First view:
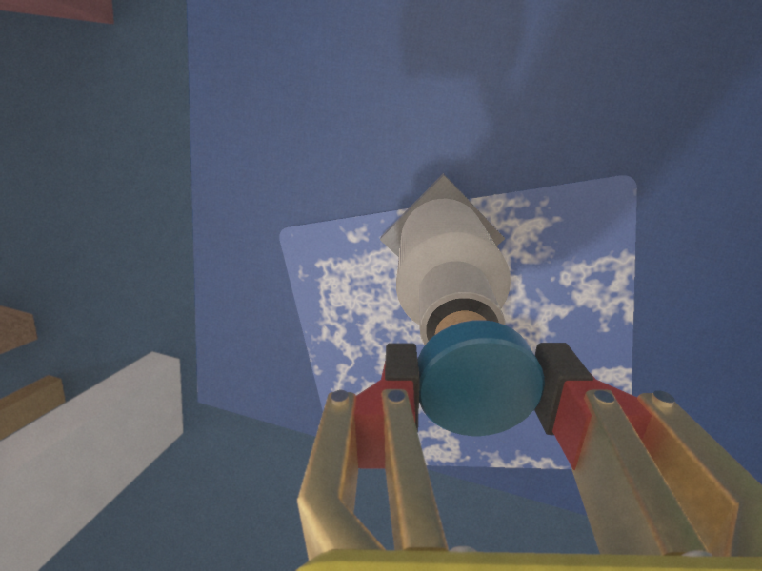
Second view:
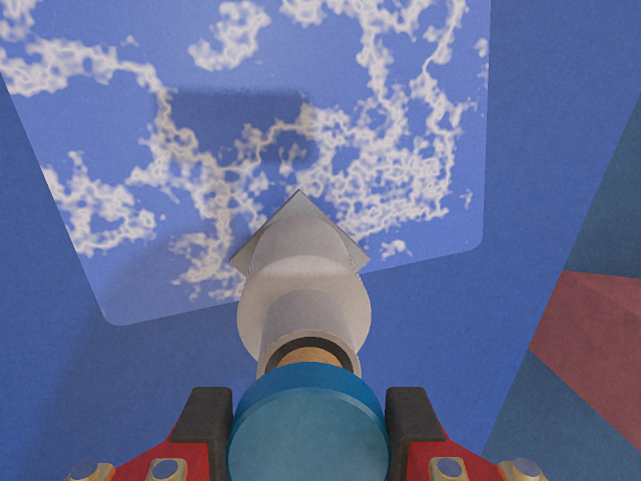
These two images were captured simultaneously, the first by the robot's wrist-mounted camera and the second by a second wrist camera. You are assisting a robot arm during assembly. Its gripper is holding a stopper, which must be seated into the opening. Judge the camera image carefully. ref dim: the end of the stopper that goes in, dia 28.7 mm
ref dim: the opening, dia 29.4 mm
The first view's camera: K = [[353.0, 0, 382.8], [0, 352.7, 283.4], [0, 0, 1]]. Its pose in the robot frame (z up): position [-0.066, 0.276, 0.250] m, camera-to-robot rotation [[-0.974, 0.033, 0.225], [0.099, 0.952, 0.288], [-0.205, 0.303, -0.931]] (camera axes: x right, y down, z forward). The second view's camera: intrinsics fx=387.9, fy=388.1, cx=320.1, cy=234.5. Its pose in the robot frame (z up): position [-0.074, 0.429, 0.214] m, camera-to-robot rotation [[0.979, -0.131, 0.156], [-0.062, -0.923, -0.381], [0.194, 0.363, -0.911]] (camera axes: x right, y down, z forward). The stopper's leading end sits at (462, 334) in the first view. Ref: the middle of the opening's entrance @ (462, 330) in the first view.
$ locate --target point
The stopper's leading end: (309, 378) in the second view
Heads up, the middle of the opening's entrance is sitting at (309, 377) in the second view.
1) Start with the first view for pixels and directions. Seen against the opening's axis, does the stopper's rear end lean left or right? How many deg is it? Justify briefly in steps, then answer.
Leading end at (462, 334)
30 mm back along its center line: (478, 385)
If it were straight, that would be at (474, 385)
The difference has a component of 4.6 px right
At about 3.13 px/mm, that's 4.6 / 3.13 = 1.5 mm
Its rear end leans asin(1.5 / 30) = 3° that way, so its leading end points left
Answer: right, 3°
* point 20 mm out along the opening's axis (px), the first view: (469, 360)
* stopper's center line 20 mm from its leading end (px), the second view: (309, 422)
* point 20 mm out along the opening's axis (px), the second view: (312, 420)
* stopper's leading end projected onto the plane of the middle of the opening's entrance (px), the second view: (309, 374)
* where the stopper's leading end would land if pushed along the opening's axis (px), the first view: (462, 332)
